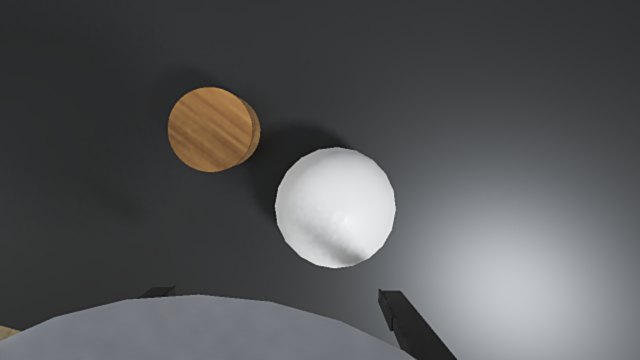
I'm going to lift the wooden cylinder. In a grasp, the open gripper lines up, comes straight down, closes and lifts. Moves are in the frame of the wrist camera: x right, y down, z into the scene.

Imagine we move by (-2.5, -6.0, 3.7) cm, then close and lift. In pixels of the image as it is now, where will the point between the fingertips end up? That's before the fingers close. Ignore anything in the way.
(225, 127)

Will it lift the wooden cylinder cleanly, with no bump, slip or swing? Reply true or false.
true

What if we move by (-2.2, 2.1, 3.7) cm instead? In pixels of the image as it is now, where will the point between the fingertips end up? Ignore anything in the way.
(233, 324)

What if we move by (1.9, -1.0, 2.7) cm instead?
(332, 253)

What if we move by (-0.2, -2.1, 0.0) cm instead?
(270, 231)
